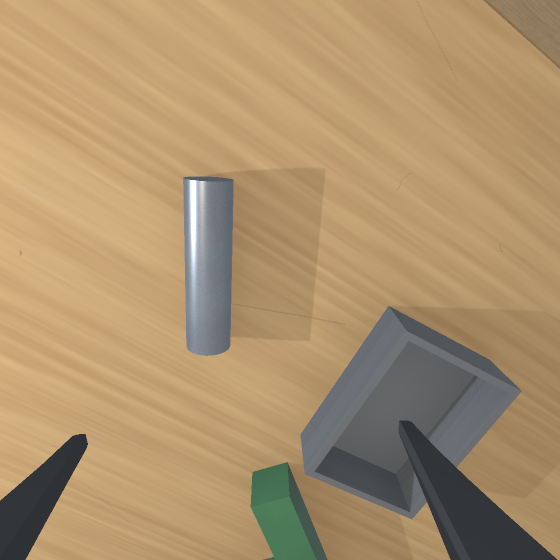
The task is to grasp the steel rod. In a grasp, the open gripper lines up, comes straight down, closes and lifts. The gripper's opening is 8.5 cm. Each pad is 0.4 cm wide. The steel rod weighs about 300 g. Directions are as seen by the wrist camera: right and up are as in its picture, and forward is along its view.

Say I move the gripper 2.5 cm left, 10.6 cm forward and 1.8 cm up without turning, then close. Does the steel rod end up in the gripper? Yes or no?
Yes

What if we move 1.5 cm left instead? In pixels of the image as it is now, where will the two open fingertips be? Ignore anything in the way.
(34, 438) and (345, 425)

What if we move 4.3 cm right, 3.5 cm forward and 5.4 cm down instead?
(253, 550) and (488, 539)
